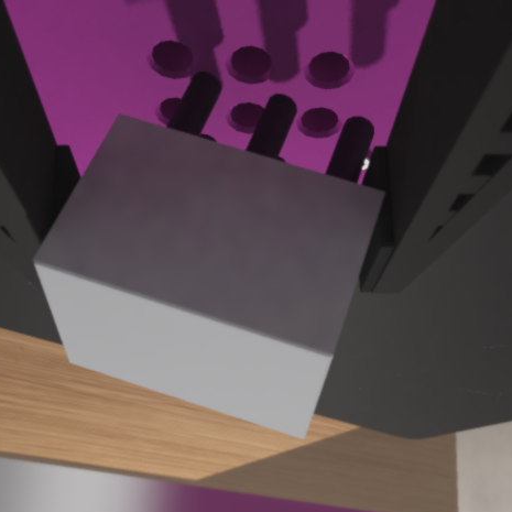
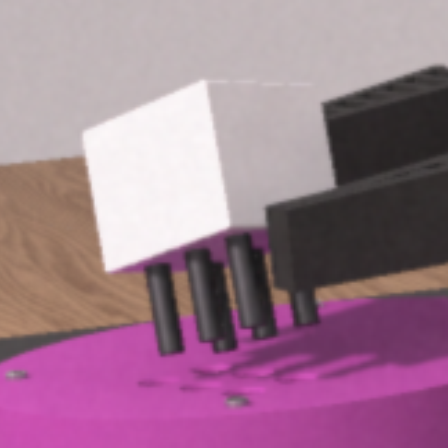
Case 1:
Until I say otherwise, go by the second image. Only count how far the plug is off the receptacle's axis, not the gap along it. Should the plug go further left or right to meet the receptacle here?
left
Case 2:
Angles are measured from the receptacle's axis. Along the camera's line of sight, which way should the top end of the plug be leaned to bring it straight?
Toward the camera
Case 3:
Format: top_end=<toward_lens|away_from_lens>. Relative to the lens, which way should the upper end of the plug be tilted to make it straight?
top_end=toward_lens
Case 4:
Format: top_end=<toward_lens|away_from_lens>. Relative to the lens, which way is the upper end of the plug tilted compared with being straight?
top_end=away_from_lens
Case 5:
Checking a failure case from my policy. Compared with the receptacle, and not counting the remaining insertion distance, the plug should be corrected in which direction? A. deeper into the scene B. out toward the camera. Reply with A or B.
A
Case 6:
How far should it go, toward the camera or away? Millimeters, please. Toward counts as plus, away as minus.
-4.0 mm
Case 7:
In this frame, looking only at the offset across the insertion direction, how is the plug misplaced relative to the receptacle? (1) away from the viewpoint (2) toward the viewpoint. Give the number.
2
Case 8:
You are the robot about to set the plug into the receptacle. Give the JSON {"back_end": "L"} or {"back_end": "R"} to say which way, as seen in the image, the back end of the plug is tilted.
{"back_end": "L"}
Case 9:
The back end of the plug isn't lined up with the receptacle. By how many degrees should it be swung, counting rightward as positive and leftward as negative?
+3°
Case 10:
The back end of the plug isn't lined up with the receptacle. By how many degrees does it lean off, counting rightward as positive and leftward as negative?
-3°
